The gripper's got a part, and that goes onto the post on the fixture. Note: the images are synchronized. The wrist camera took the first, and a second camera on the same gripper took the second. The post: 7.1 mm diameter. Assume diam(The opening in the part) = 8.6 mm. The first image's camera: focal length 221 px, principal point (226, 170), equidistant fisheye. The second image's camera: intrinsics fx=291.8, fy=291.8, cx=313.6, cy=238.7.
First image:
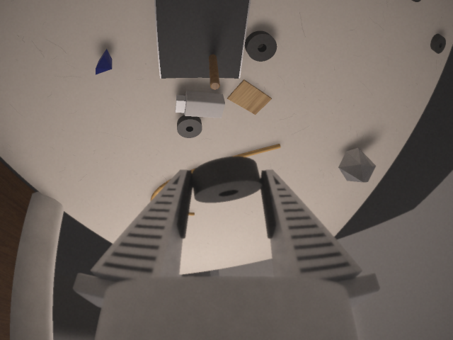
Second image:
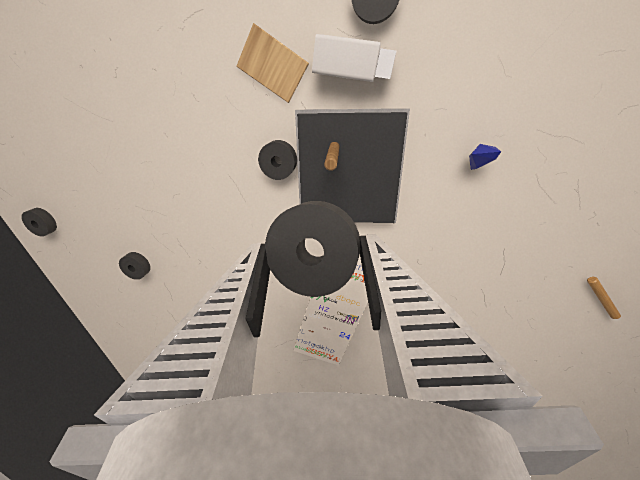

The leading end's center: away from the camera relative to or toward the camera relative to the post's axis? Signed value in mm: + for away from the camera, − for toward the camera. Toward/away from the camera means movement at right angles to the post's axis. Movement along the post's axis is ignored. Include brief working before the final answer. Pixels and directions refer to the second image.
The second image: leading end at (317, 244), post at (330, 164)
The first image: leading end at (224, 171), post at (215, 85)
Let g be the gap along the axis, d the offset away from the second image's camera, and s the offset to the right in the second image
s ≈ 1.3 mm
In the second image it looks 25.8 mm out along the axis: 0.25 g + 0.97 d - 0.01 s = 25.8
In the first image it looks 36.2 mm out along the axis: 0.51 g - 0.81 d - 0.27 s = 36.2
Solving: g = 80.8 mm, d = 5.8 mm
=> 5.8
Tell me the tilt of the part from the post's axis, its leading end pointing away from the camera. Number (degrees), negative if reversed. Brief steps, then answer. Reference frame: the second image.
Leading end at (317, 244)
10 mm back along its center line: (309, 252)
If it were straight, that would be at (314, 260)
The difference has a component of 6.4 px toward the camera
At about 2.81 px/mm, that's 6.4 / 2.81 = 2.3 mm
Its tail end leans asin(2.3 / 10) = 13° that way, so its leading end points away from the camera
=> 13
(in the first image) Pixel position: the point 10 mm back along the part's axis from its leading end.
(228, 192)
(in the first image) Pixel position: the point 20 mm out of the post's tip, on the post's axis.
(216, 101)
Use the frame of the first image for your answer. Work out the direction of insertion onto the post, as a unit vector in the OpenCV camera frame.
[-0.08, -0.79, 0.61]
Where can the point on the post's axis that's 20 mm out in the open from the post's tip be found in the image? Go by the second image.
(328, 174)
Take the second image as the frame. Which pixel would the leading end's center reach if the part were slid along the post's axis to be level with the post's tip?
(330, 175)
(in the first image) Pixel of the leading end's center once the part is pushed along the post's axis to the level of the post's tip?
(215, 78)
